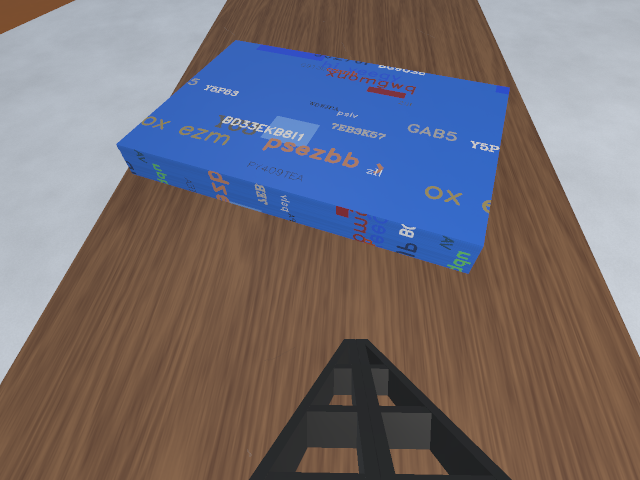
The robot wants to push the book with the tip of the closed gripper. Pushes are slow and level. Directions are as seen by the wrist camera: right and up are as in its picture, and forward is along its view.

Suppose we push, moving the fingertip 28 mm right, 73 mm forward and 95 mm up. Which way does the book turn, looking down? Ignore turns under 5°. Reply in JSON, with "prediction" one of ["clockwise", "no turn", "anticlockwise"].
{"prediction": "anticlockwise"}

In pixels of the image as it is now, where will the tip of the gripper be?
[391, 149]

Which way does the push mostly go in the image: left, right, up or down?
up

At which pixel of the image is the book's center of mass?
[325, 129]

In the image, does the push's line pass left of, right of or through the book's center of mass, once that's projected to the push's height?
Right of it

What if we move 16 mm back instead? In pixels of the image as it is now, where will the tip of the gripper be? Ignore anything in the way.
[360, 363]

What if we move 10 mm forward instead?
[353, 342]

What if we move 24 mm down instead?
[355, 411]

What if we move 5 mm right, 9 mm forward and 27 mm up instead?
[366, 278]

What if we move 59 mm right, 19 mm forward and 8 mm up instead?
[486, 318]
